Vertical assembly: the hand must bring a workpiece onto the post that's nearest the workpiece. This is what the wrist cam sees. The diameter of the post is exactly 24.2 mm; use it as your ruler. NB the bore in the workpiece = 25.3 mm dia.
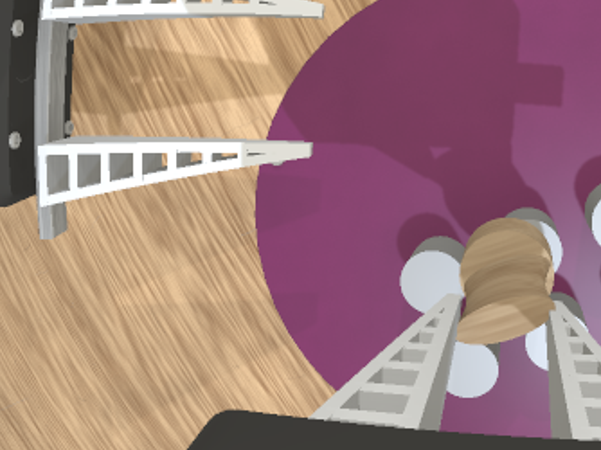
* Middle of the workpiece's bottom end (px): [507, 259]
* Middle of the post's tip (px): [528, 252]
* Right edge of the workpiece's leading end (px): [551, 259]
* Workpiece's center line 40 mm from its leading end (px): [504, 308]

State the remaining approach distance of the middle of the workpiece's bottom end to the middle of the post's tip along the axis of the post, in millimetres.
Can't tell exactly from nearly end-on: about 0 to 23 mm. A look from the side would settle it.
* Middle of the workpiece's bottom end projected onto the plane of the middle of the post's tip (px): [508, 252]

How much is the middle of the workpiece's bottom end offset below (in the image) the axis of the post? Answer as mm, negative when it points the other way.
-0.1

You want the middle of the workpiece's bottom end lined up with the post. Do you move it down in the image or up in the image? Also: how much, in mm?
Down, 0.1 mm

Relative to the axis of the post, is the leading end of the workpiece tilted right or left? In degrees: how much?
Right, 0.4°

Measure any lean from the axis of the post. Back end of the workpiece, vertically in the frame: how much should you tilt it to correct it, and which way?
4.7°, up
